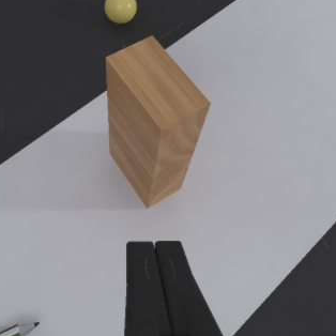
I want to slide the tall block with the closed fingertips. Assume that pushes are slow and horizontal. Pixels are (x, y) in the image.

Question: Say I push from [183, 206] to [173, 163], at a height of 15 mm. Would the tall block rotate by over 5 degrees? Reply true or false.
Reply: true
